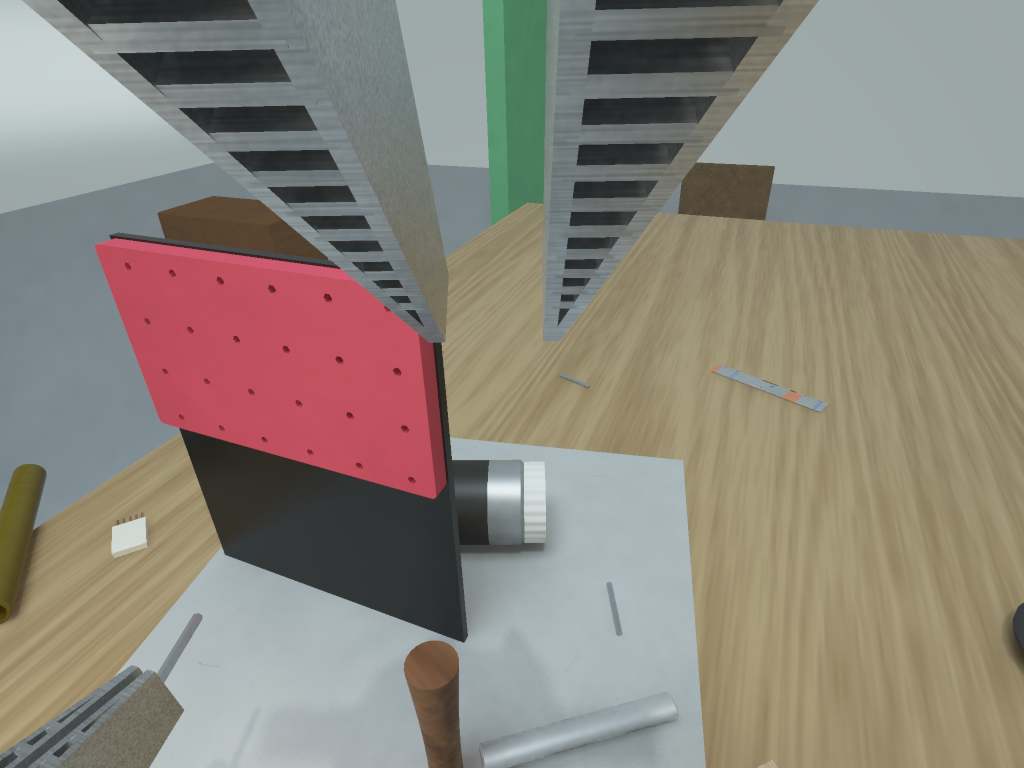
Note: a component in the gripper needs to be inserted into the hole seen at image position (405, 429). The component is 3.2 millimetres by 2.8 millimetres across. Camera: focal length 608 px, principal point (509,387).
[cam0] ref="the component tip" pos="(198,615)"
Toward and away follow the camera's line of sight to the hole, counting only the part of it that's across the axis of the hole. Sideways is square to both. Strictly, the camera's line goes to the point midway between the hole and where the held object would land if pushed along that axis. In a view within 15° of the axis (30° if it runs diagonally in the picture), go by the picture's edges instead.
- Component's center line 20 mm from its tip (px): (164,672)
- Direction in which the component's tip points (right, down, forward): [0.07, -0.52, 0.85]
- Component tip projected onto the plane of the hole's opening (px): (349,469)

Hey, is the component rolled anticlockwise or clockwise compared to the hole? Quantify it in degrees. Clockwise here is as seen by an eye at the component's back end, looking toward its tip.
Can't tell exactly from this view: somewhere between 9 deg anticlockwise and 50 deg anticlockwise. A closer look or another angle would help.

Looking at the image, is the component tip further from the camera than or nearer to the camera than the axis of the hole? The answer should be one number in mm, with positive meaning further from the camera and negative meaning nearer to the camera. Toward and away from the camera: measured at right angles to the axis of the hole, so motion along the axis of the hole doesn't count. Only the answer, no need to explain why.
42.6

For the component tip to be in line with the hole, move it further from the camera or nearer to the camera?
Nearer

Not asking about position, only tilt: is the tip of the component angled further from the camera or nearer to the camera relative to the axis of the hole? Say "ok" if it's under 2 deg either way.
Further

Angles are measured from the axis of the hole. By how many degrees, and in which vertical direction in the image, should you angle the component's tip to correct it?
15° down
